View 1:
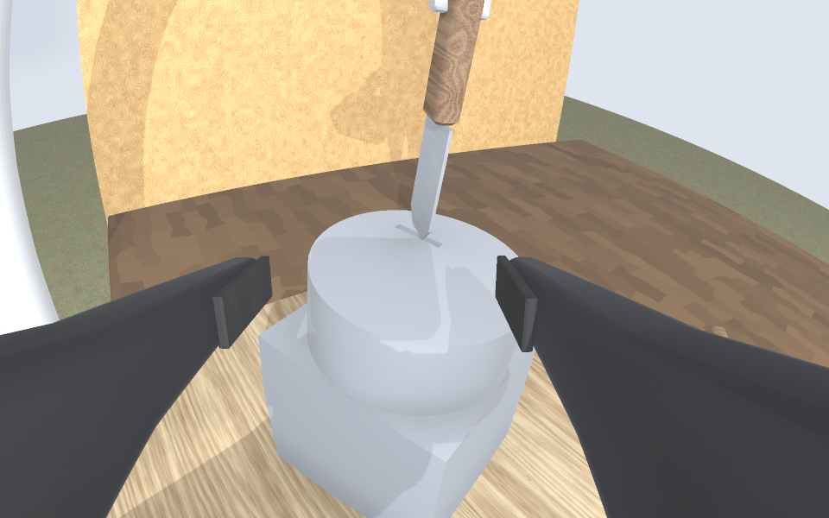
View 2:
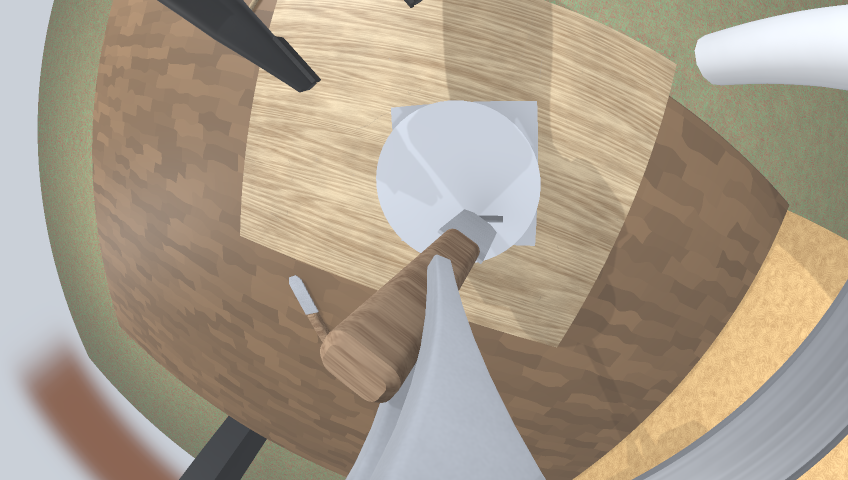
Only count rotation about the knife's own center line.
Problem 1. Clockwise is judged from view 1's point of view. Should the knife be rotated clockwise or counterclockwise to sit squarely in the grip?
counterclockwise
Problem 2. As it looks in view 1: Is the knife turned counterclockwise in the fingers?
no
